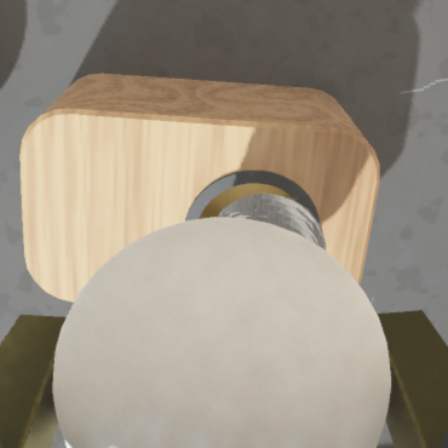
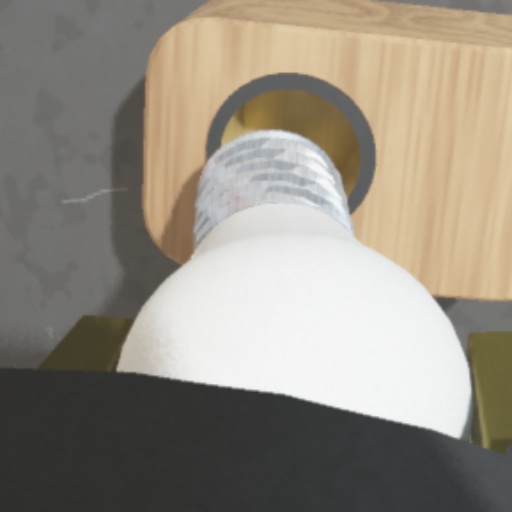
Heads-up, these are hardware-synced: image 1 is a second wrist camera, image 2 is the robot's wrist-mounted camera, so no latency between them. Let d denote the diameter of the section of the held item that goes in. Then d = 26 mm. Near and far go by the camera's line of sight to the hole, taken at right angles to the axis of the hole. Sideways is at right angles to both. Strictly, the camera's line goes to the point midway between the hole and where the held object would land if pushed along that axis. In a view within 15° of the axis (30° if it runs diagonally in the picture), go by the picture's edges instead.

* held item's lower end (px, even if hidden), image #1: (266, 248)
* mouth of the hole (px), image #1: (252, 235)
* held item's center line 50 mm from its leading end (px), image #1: (227, 365)
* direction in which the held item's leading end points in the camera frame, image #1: [0.20, -0.10, 0.97]
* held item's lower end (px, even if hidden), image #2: (269, 191)
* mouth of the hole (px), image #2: (290, 157)
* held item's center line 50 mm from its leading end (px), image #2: (290, 383)
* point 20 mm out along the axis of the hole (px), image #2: (275, 196)
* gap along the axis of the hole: 11.4 mm
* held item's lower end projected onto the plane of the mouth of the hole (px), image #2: (277, 170)
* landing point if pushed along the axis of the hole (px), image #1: (262, 225)
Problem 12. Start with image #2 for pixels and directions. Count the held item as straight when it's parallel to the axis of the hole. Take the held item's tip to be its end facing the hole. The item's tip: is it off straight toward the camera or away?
Toward, by 4°.
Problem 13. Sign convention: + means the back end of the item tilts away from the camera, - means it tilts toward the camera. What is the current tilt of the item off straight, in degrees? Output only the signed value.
+4
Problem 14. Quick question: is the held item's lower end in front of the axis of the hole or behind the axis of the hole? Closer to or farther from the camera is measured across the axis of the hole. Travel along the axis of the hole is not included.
behind
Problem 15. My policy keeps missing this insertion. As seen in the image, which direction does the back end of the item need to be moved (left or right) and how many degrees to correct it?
Left, 13 degrees
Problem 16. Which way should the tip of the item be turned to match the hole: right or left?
Right
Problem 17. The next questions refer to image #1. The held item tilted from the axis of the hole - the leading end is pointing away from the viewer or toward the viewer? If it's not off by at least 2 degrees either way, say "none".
away
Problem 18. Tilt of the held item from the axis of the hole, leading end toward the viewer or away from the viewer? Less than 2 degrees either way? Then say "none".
away
